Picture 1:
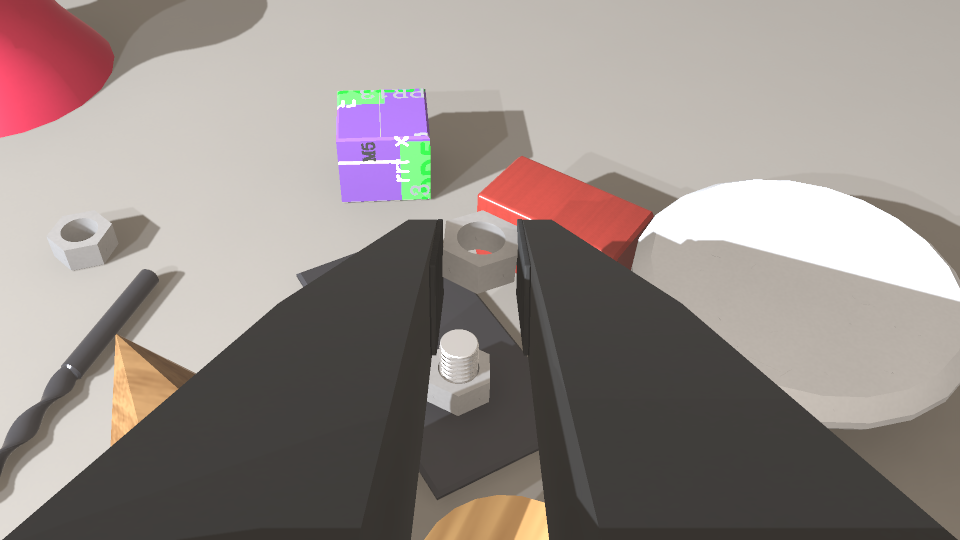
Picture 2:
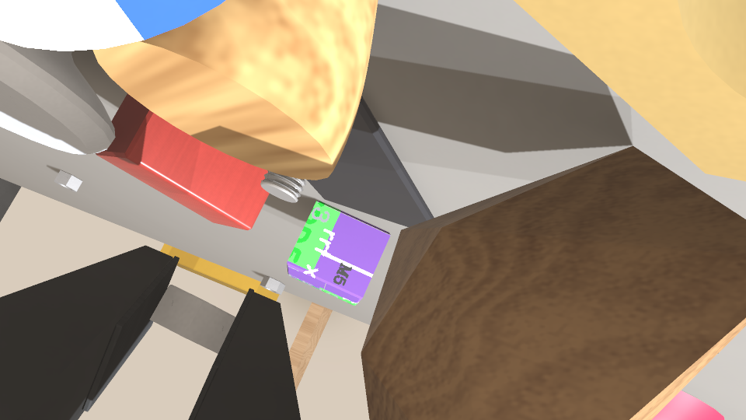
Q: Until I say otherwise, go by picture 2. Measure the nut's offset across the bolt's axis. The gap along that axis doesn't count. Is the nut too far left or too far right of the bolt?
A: left
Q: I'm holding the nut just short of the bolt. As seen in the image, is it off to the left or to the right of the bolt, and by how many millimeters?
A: To the left, 3.3 mm
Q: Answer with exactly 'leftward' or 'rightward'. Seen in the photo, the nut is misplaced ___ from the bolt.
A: leftward
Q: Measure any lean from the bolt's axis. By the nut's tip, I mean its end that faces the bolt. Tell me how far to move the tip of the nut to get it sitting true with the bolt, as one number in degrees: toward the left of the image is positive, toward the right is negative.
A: 2°
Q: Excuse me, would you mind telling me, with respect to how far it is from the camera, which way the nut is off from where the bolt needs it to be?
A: Too near the camera
